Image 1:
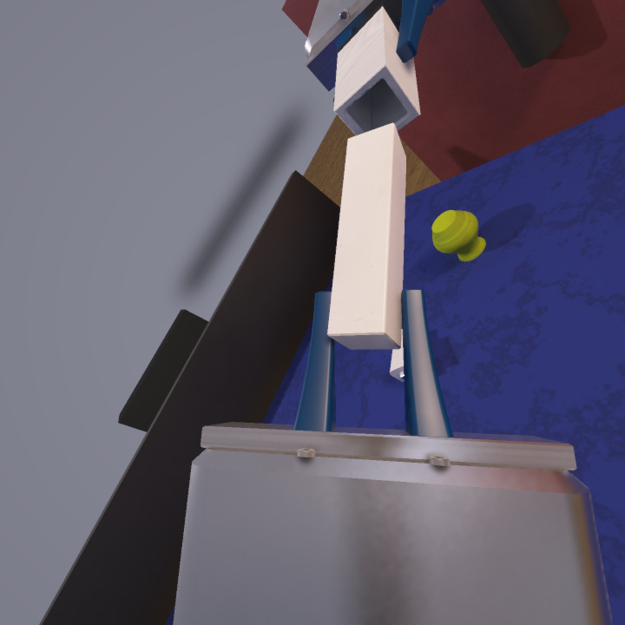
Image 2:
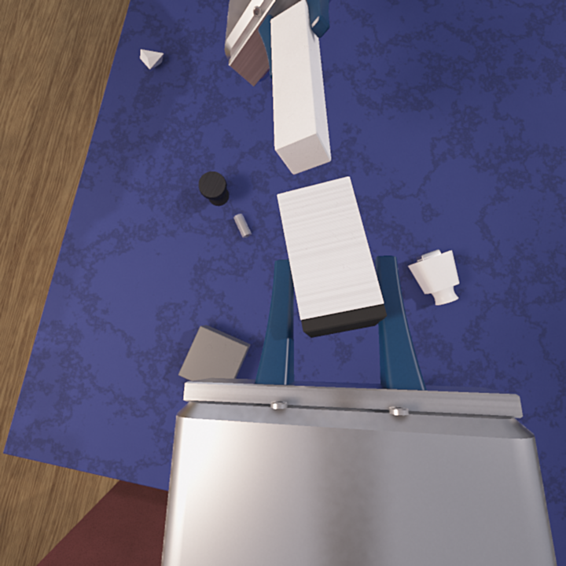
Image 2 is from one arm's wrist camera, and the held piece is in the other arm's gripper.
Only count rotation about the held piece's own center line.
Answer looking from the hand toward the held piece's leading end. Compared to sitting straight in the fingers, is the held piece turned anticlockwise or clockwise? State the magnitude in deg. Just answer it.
anticlockwise, 19.7 deg
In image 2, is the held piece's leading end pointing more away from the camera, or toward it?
toward
